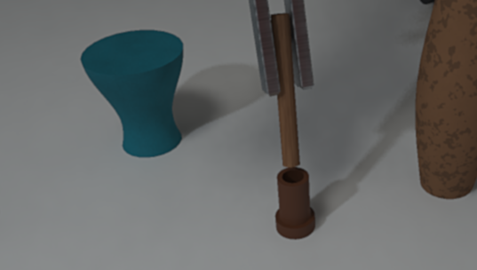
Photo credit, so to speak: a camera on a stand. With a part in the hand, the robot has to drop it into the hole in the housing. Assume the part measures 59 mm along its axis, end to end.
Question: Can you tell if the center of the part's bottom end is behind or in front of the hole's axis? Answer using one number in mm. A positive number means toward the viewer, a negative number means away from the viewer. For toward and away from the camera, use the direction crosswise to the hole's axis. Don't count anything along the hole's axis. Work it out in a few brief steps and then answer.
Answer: Tip at (291,164), hole at (292,176)
Gap along the axis ≈ 6.2 mm
Pushed straight in, it lands at (292,176)
Its miss has a component of 0.1 px toward the viewer
Scale that way ≈ 1.46 px/mm
Offset = 0.1 / 1.46 = 0.1 mm
Final answer: +0.1
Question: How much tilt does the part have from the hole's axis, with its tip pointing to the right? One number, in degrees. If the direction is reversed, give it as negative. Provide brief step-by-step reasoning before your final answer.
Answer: Tip at (291,164)
50 mm back along its center line: (281,39)
If it were straight, that would be at (285,51)
The difference has a component of 2.7 px to the left
At about 2.71 px/mm, that's 2.7 / 2.71 = 1.0 mm
Its back end leans asin(1.0 / 50) = 1° that way, so its tip points to the right
Final answer: +1
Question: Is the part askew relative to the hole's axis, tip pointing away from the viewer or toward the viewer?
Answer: Toward
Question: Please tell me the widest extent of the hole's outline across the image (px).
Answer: 22 px
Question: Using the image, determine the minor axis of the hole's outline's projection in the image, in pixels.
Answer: 13 px
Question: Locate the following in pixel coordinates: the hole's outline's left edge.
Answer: (281,177)
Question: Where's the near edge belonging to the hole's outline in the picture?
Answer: (293,183)
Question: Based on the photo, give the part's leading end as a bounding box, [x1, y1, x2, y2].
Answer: [282, 161, 300, 167]
